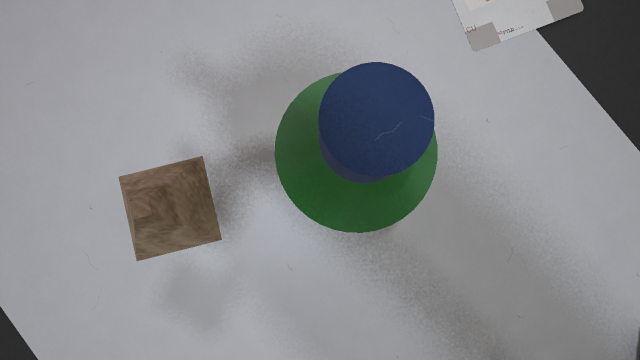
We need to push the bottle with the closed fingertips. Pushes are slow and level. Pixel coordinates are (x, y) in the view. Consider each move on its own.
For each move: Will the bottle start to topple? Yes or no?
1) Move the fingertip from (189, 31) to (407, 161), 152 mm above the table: Yes
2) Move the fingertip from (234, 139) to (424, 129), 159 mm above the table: Yes
